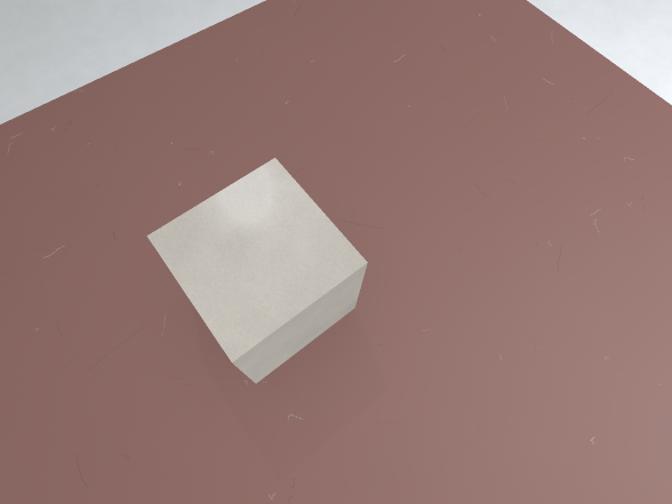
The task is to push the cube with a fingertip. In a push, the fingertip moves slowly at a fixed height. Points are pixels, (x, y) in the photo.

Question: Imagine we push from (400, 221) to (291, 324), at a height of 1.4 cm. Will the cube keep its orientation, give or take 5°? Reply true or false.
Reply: false
